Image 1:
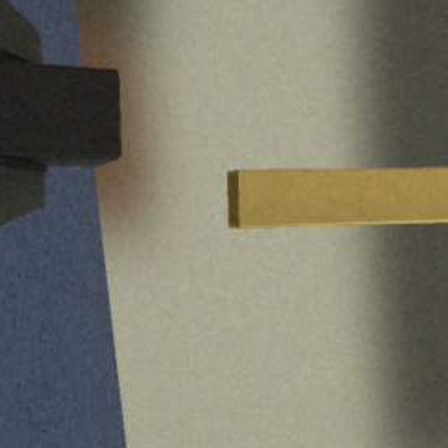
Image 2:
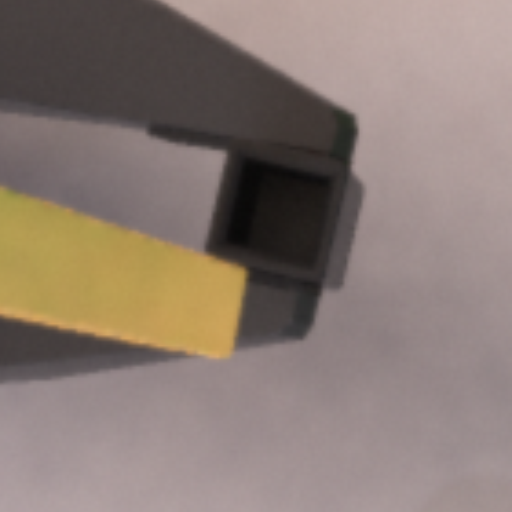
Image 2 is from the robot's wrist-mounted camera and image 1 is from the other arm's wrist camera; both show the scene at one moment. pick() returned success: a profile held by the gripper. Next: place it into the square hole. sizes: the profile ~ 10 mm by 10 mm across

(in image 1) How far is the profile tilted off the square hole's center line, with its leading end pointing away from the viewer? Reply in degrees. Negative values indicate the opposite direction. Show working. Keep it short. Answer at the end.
Leading end at (233, 199)
30 mm back along its center line: (394, 196)
If it were straight, that would be at (378, 199)
The difference has a component of 19.2 px toward the viewer
At about 2.95 px/mm, that's 19.2 / 2.95 = 6.5 mm
Its tail end leans asin(6.5 / 30) = 13° that way, so its leading end points away from the viewer
Answer: 13

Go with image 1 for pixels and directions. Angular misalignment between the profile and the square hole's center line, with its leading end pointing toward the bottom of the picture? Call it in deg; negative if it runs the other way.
2

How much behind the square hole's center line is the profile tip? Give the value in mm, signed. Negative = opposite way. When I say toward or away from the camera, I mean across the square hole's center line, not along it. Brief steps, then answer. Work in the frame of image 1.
Leading end at (233, 199), square hole at (108, 119)
Gap along the axis ≈ 20.6 mm
Pushed straight in, it lands at (116, 198)
Its miss has a component of 8.7 px toward the viewer
Scale that way ≈ 1.79 px/mm
Offset = 8.7 / 1.79 = 4.9 mm
Answer: -4.9
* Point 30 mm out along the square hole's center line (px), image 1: (270, 127)
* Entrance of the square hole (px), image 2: (276, 209)
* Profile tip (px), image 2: (195, 306)
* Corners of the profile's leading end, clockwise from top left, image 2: (161, 253), (247, 268), (230, 360), (144, 344)
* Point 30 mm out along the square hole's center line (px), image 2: (243, 185)
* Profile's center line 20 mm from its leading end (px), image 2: (122, 286)
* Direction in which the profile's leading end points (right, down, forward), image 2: [0.20, 0.00, 0.98]
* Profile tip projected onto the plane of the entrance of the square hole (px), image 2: (222, 312)

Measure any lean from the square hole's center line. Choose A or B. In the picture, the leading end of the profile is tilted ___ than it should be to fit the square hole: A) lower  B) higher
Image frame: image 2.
A

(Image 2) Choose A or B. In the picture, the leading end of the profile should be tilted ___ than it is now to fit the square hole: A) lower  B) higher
B
